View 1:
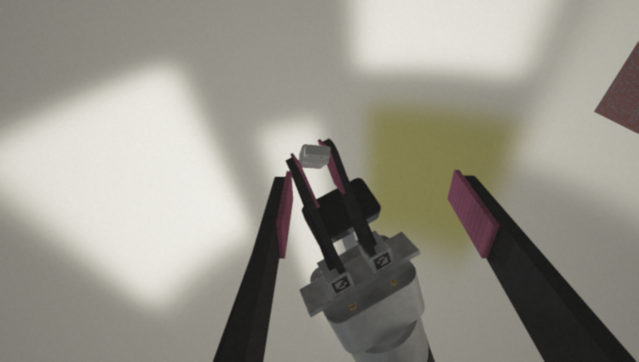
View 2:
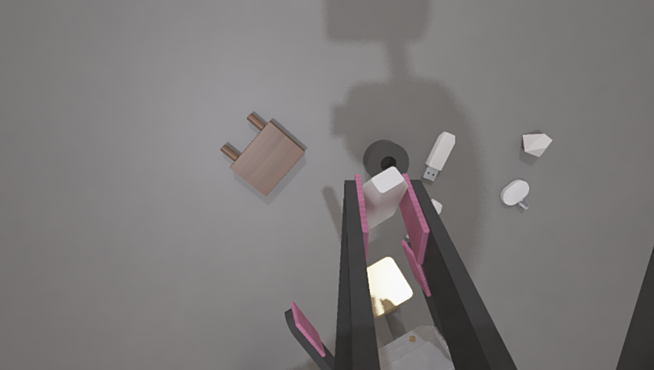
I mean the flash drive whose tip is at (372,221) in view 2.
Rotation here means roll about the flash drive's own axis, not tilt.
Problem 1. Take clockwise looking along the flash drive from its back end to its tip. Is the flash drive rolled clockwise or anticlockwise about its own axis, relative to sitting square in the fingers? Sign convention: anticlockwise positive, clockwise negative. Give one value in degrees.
31

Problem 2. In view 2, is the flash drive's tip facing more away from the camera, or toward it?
away

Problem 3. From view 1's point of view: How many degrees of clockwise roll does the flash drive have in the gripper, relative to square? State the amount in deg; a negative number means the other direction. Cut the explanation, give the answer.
31
